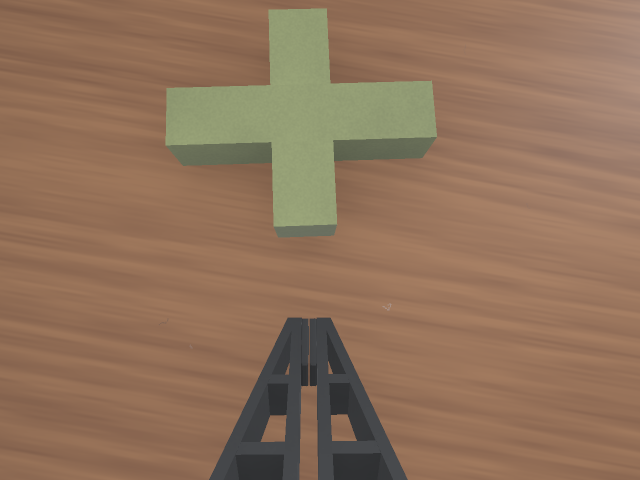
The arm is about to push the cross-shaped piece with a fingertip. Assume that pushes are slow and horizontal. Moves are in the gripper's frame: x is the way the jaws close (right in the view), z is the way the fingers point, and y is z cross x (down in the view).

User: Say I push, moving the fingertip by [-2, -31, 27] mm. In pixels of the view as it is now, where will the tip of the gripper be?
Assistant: [301, 180]

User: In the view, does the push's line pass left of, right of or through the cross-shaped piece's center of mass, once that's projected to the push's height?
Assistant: Through it

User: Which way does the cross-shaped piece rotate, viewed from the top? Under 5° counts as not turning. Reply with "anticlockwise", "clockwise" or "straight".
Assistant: straight
